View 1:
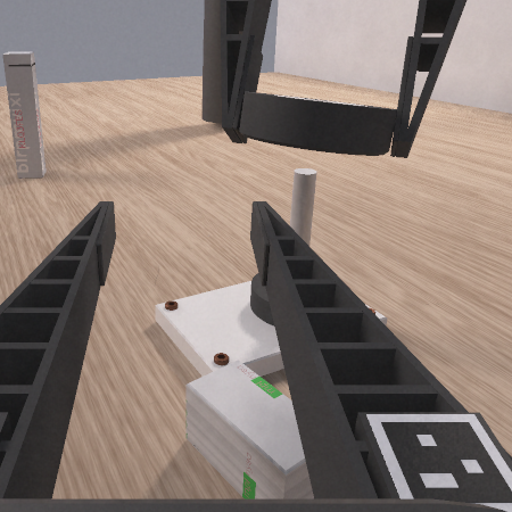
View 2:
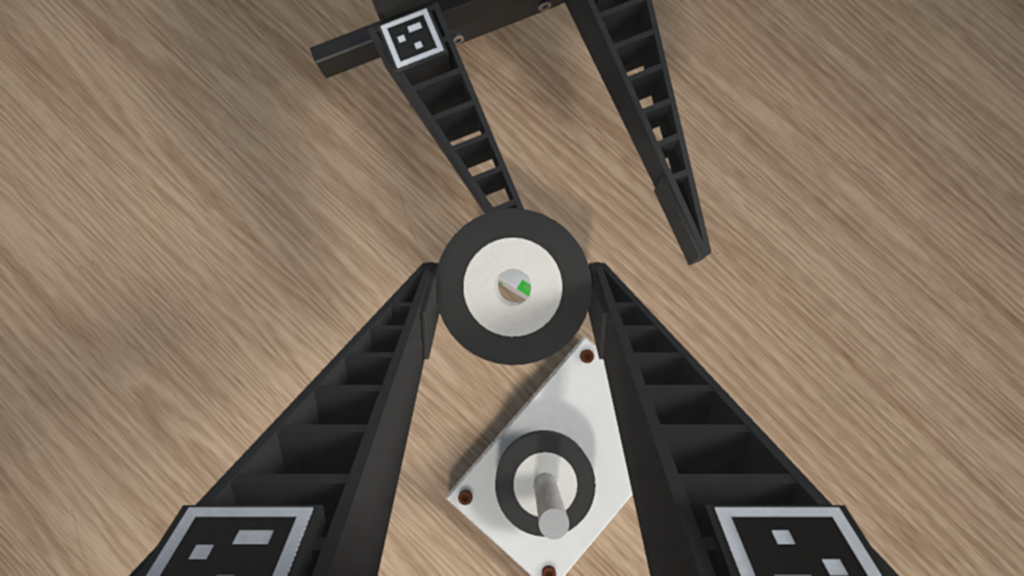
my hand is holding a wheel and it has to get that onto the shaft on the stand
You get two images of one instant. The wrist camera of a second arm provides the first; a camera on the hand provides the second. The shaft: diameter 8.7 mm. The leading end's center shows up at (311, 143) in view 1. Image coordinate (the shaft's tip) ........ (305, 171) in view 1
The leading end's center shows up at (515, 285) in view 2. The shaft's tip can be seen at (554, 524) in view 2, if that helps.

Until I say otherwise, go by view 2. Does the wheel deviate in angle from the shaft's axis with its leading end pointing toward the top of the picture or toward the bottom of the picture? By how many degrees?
up, 8 deg

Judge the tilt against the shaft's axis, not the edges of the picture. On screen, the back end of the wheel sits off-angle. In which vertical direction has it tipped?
Down

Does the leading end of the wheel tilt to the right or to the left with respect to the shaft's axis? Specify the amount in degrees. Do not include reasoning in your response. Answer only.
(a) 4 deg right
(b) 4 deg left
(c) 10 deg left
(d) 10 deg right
a

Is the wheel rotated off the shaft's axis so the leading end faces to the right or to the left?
right

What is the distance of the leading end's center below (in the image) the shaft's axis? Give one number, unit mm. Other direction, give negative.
-67.1

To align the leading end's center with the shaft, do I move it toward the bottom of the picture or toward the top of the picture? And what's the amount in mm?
down, 67.1 mm

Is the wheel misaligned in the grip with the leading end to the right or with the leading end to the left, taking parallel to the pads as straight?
right
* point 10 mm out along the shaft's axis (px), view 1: (307, 146)
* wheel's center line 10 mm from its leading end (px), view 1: (318, 103)
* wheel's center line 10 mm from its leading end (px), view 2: (512, 287)
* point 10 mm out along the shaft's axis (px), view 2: (556, 534)
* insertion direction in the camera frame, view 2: [0.00, 0.10, 1.00]
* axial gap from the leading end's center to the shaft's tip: 26.9 mm
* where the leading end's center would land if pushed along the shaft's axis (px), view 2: (515, 294)
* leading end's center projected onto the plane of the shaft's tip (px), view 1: (303, 238)

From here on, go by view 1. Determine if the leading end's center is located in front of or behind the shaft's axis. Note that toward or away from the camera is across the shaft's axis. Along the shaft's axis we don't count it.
in front

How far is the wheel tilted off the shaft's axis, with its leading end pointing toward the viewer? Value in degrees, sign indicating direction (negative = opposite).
8

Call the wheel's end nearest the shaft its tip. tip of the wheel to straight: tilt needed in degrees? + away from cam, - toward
+8°
